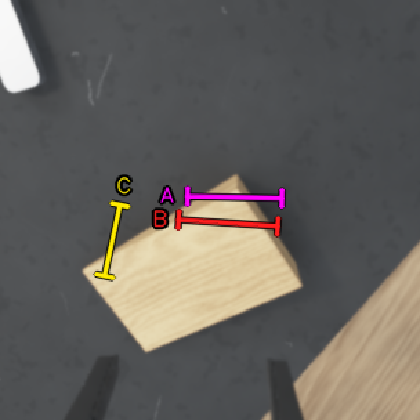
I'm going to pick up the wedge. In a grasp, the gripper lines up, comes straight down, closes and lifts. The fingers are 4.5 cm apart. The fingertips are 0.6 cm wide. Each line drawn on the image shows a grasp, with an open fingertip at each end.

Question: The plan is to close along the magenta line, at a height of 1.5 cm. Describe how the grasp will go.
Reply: It slips out as the fingers close.
